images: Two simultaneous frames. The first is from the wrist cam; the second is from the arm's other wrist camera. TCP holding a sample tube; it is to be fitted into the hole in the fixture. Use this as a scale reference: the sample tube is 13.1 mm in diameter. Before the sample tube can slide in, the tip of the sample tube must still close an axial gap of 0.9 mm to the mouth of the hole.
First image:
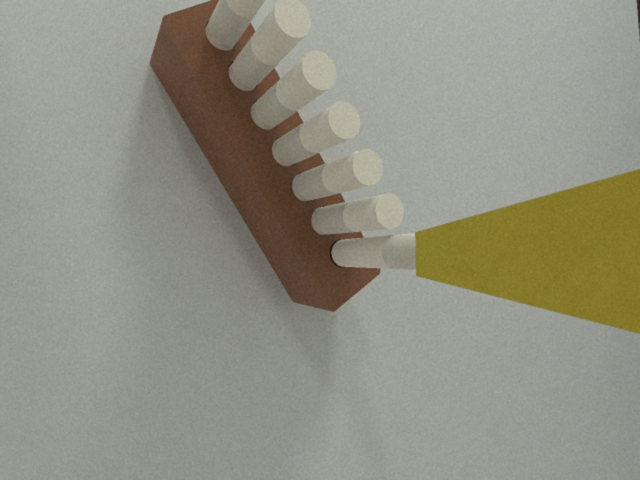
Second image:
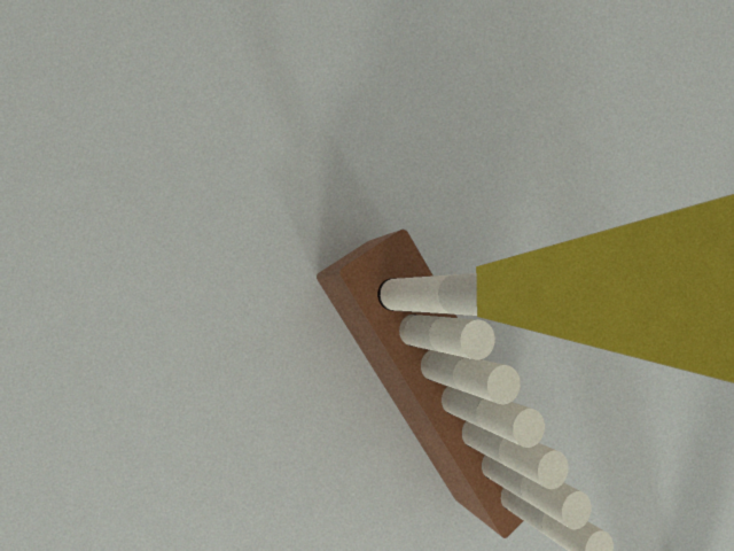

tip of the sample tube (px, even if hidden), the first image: [343, 253]
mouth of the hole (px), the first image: [342, 253]
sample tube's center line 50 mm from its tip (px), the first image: [404, 251]
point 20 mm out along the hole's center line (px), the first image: [366, 253]
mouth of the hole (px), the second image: [392, 294]
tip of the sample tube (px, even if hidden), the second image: [393, 294]
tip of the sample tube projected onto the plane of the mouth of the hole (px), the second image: [392, 294]
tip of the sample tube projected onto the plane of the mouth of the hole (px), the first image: [342, 253]
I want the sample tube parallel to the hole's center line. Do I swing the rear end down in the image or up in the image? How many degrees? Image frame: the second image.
up, 0.4°
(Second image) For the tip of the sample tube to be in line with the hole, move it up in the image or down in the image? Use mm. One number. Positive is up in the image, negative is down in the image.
0.0
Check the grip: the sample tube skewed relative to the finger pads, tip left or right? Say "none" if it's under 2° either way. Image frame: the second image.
none
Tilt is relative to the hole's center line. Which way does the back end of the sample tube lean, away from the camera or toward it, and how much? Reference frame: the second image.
Away from the camera, 4.7 degrees.
